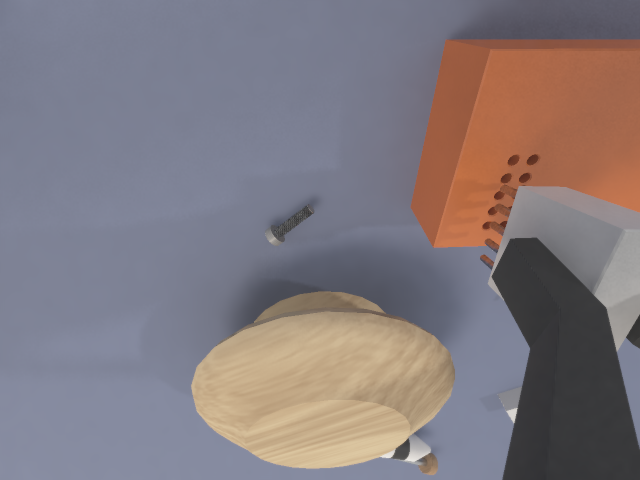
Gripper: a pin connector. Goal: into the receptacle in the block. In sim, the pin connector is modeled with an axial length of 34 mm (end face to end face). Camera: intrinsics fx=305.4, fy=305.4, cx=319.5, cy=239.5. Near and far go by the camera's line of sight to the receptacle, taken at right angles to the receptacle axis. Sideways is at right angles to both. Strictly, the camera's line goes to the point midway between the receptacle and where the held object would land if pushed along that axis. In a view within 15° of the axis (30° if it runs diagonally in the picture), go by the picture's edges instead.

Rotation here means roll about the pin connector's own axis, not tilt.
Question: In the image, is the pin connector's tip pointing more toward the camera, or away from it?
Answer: away
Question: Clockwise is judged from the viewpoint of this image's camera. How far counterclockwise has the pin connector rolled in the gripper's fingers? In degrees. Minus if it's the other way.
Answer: -2
